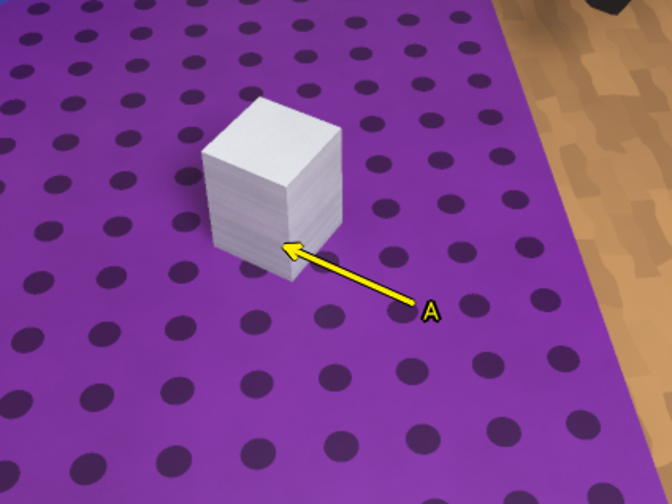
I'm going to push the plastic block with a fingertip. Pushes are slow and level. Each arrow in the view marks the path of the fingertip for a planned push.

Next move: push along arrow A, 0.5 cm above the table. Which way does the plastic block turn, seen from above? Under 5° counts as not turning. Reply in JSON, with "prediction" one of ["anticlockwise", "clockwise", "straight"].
{"prediction": "clockwise"}
